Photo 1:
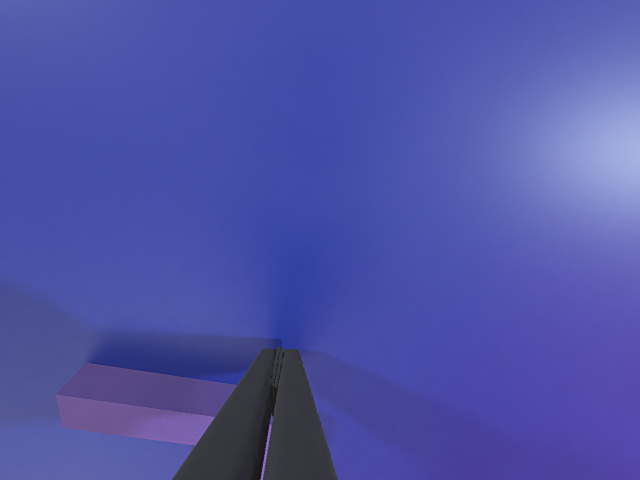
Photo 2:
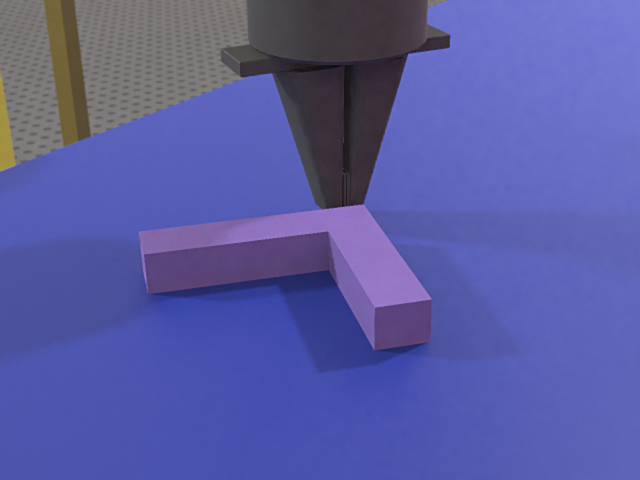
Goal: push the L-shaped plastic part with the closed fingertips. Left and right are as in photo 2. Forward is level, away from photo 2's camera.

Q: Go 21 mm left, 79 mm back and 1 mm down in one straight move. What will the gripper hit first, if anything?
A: The L-shaped plastic part
